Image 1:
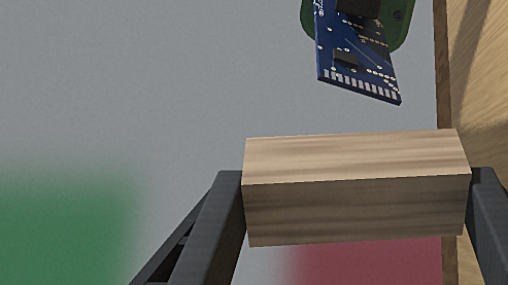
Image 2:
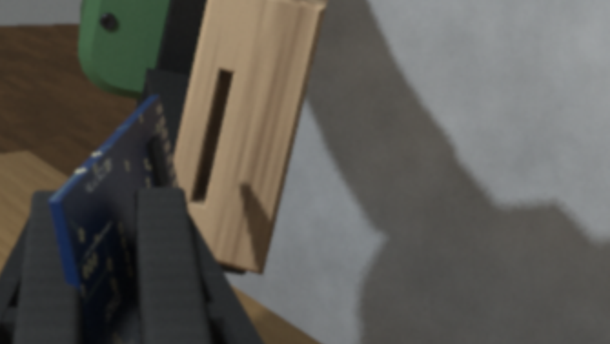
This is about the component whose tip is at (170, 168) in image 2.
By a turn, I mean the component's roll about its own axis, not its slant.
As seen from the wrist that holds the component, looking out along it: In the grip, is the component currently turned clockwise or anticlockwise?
anticlockwise
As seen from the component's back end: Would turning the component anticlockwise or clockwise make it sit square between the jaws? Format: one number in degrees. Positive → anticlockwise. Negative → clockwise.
-11
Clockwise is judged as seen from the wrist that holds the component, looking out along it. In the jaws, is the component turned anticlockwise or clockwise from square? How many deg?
11 degrees anticlockwise
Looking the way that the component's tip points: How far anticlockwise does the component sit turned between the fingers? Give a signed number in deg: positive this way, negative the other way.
11
